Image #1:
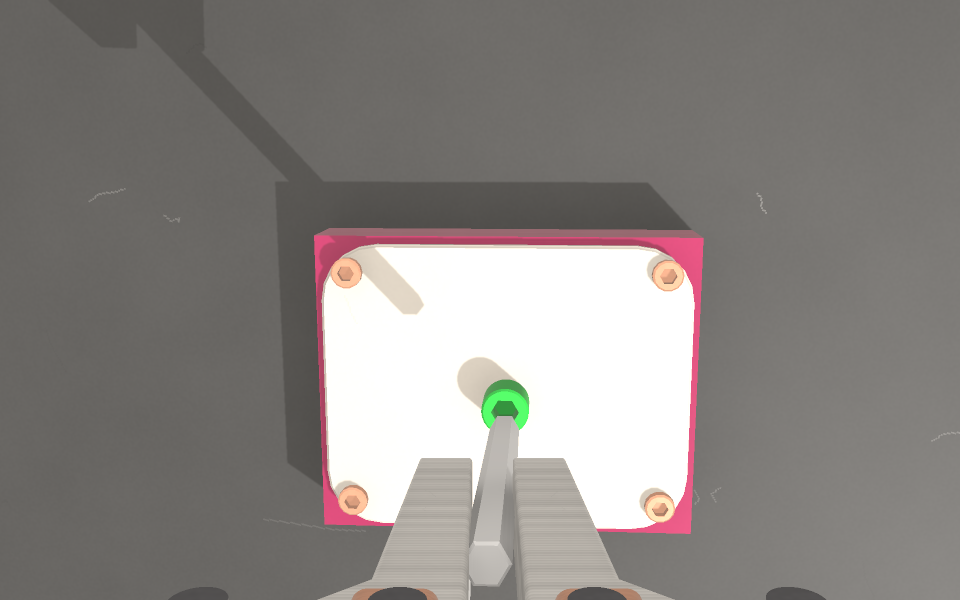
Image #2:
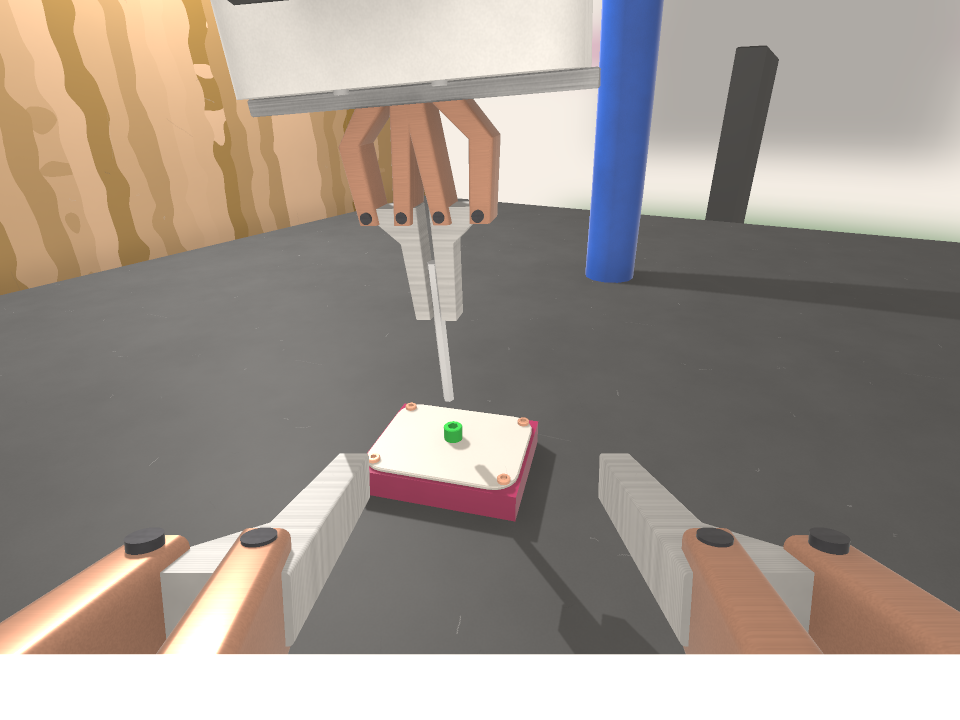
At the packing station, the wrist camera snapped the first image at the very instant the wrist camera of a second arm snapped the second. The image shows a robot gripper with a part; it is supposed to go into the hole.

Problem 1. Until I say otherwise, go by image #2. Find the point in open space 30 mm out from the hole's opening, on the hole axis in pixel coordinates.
(450, 372)

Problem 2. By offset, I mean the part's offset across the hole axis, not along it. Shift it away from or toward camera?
Away

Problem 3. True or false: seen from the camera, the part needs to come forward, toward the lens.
False

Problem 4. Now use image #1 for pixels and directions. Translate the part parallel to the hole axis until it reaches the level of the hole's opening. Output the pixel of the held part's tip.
(508, 399)

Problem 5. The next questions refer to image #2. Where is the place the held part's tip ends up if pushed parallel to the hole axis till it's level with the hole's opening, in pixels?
(450, 428)

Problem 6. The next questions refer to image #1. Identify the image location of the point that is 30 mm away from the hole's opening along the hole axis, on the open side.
(497, 470)

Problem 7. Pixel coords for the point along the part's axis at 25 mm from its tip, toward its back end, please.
(500, 460)

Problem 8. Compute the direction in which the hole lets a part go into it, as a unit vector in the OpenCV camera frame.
[0.06, -0.18, 0.98]

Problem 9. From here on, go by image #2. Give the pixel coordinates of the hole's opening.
(452, 425)

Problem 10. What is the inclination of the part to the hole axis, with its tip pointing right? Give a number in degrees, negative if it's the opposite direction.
+3

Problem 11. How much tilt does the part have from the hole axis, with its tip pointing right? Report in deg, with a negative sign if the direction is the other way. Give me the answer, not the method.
+3

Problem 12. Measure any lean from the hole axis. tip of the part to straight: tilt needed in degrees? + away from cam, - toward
-8°

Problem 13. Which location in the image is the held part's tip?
(449, 399)

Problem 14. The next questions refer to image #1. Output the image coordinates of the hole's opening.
(504, 412)

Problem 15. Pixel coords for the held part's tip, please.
(504, 428)

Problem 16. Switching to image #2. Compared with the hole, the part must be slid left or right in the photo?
Right

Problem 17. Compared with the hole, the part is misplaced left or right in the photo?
Left

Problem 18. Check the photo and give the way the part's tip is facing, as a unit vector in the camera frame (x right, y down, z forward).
[0.06, 0.83, 0.56]

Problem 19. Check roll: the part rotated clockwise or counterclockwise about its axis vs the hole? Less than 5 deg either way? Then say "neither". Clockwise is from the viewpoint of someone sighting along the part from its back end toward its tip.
neither
